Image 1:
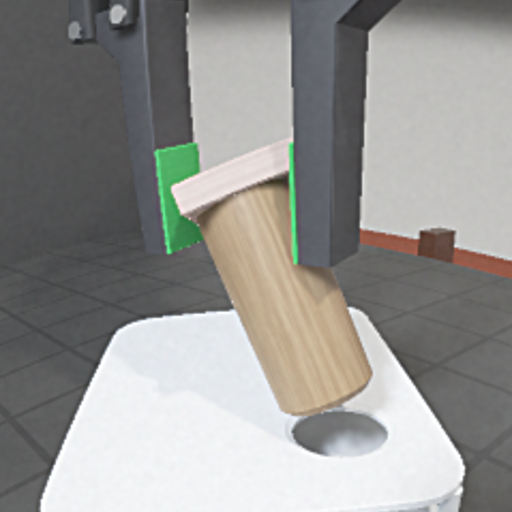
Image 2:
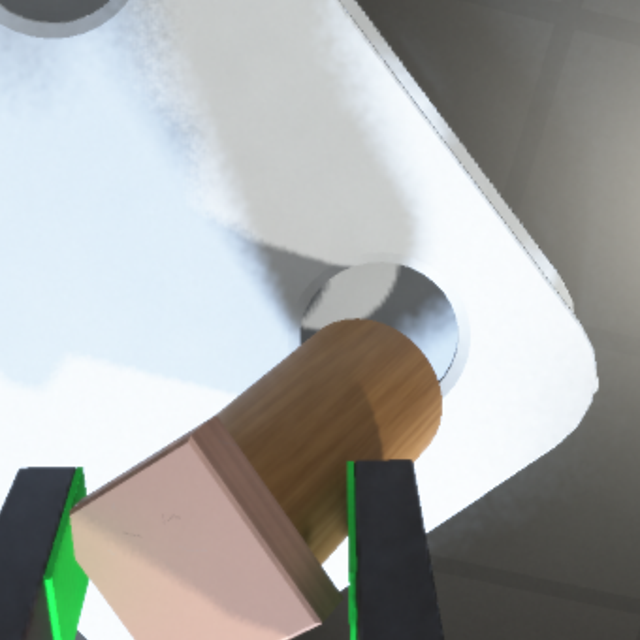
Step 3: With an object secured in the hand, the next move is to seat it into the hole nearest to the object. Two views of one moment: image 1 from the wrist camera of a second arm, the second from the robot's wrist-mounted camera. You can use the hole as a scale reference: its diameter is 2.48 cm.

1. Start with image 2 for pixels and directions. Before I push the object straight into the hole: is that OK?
No. Swing the object's back end 25 degrees right, pivoting on its leading end. Move the object 1.6 mm right and 3.8 mm towards the camera. Then guide it straight in.
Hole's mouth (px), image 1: [340, 426]
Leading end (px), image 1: [329, 397]
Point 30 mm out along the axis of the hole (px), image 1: [343, 315]
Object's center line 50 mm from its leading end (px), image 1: [247, 203]
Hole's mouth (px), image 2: [379, 340]
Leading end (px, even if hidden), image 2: [372, 389]
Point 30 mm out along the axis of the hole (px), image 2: [386, 420]
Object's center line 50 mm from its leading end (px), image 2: [213, 541]
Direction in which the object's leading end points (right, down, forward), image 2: [0.42, -0.43, 0.80]
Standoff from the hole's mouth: 10.0 mm
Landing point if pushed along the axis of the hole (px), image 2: [371, 364]
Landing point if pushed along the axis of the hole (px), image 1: [328, 432]
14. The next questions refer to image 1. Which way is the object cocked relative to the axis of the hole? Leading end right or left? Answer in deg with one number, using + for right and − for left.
+22
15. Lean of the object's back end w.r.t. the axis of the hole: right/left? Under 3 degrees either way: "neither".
Left
